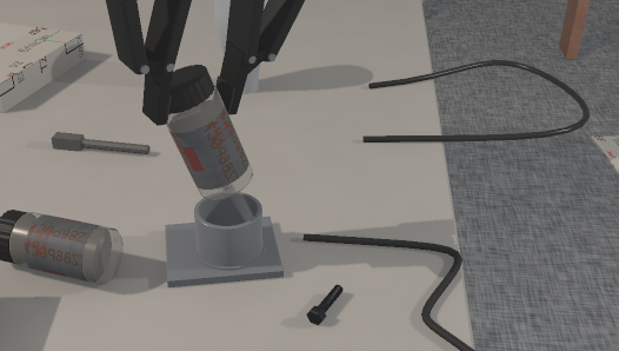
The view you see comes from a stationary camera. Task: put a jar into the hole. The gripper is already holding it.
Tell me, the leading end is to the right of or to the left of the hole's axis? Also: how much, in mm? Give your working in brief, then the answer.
Leading end at [227, 184], hole at [228, 209]
Gap along the axis ≈ 18.0 mm
Pushed straight in, it lands at [228, 208]
Its miss has a component of 0.3 px to the right
Scale that way ≈ 1.59 px/mm
Offset = 0.3 / 1.59 = 0.2 mm
Answer: 0.2 mm right
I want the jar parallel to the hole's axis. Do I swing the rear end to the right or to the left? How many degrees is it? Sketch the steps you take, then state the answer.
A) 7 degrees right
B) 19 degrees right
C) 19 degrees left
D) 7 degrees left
Leading end at [227, 184]
50 mm back along its center line: [195, 115]
If it were straight, that would be at [224, 110]
The difference has a component of 28.6 px to the left
At about 1.72 px/mm, that's 28.6 / 1.72 = 16.6 mm
Its rear end leans asin(16.6 / 50) = 19° that way, so its leading end points to the right
Answer: B
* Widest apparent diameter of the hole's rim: 60 px
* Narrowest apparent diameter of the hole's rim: 33 px
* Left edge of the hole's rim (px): [198, 210]
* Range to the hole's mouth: 47.8 cm
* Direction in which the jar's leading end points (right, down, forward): [0.34, 0.78, 0.53]
